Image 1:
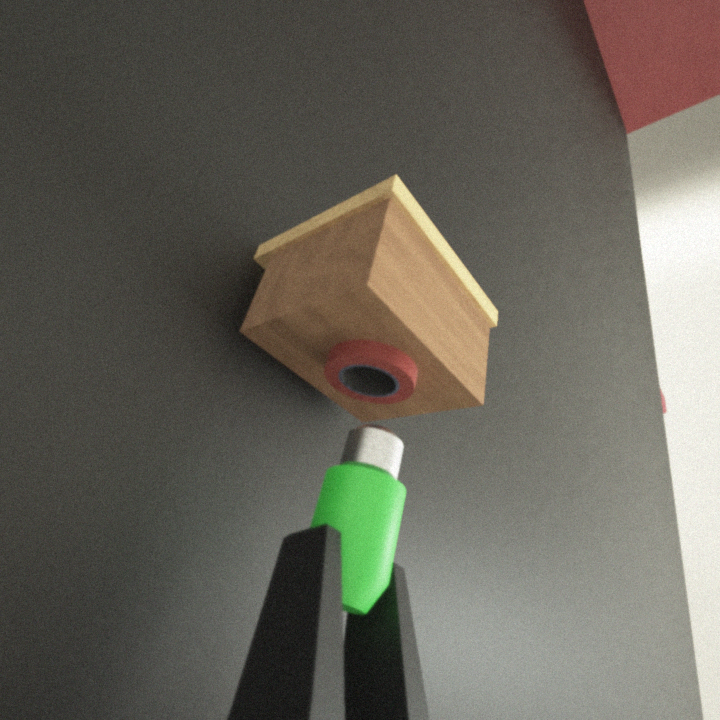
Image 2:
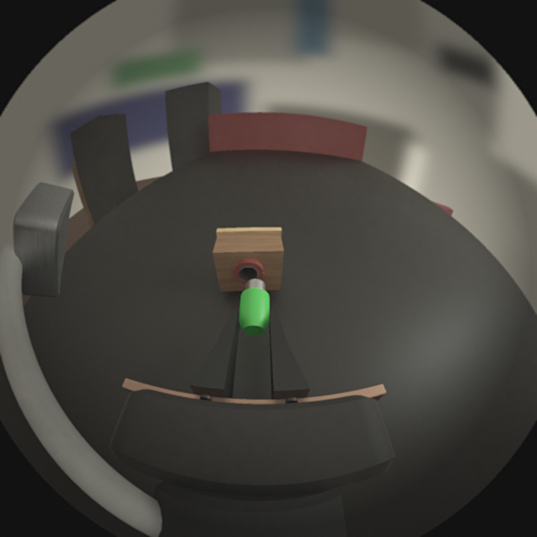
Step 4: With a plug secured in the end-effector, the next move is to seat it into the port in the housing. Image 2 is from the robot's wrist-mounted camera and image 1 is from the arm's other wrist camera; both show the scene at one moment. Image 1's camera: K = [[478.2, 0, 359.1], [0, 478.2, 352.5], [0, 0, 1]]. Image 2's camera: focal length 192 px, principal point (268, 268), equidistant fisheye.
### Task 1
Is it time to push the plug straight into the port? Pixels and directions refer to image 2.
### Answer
No. Tilt the plug's back end 3 degrees to the right, pivoting on its tip. Move the plug 0.60 cm to the left and 0.19 cm away from the viewer. Then slide it straight in.
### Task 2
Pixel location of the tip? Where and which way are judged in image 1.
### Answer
(377, 433)
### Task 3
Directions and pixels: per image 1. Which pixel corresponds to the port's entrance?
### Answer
(368, 381)
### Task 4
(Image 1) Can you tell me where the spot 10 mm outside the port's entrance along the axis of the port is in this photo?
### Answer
(361, 413)
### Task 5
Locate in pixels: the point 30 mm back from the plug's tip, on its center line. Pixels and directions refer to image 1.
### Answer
(349, 547)
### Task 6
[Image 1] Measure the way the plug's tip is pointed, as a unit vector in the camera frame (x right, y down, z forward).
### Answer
[0.24, -0.80, 0.55]
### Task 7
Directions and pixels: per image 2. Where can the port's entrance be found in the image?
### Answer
(248, 274)
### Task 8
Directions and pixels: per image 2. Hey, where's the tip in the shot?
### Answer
(255, 283)
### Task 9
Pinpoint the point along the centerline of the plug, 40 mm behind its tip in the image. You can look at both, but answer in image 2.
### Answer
(253, 327)
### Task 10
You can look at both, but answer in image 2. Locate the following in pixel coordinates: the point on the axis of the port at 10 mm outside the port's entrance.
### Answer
(248, 282)
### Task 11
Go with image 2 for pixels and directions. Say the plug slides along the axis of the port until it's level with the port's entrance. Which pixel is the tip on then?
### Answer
(255, 272)
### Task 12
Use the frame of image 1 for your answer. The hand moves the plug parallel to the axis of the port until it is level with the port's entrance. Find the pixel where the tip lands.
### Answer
(386, 391)
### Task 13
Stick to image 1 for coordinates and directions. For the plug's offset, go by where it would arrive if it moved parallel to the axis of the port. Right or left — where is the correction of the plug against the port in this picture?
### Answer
Left
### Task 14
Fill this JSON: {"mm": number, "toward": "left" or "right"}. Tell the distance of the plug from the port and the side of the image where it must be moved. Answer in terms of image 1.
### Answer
{"mm": 5.3, "toward": "left"}
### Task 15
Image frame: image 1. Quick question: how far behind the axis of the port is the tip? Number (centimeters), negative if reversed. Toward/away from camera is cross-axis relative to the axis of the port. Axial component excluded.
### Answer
0.34
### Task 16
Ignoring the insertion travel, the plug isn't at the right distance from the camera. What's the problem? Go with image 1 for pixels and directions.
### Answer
It's too far from the camera.
